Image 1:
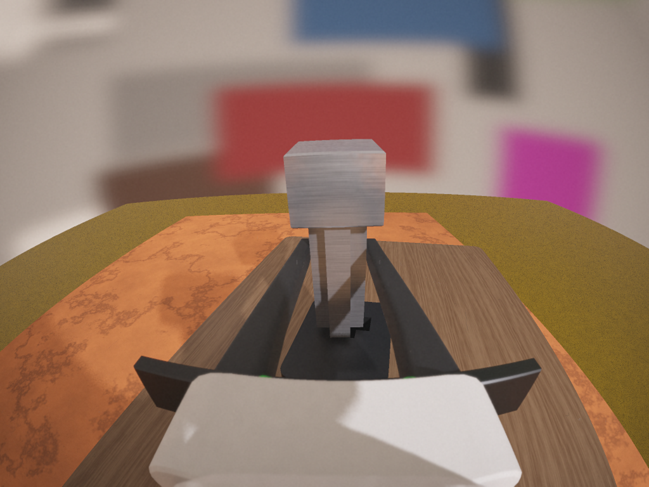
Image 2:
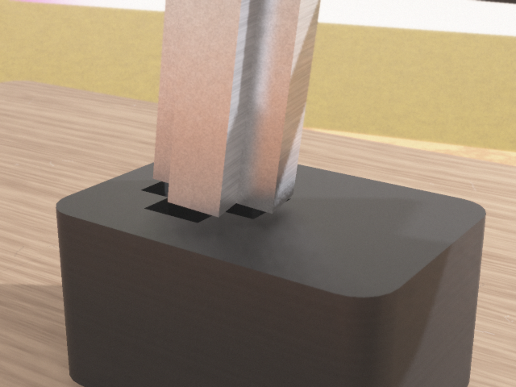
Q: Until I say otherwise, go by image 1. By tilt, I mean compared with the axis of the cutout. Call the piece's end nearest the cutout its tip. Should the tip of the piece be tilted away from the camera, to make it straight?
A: No
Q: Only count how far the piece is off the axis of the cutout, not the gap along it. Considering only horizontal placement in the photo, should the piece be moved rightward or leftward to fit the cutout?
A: It should be moved rightward.
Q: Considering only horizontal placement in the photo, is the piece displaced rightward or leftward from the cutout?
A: It's displaced leftward.
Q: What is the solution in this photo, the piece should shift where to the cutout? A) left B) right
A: B
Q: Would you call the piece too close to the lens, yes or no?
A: Yes
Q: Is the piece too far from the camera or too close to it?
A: Too close to the camera, by 5.1 mm.
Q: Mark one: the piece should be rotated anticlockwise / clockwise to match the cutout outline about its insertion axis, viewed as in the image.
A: clockwise
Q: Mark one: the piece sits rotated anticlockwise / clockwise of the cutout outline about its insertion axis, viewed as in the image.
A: anticlockwise
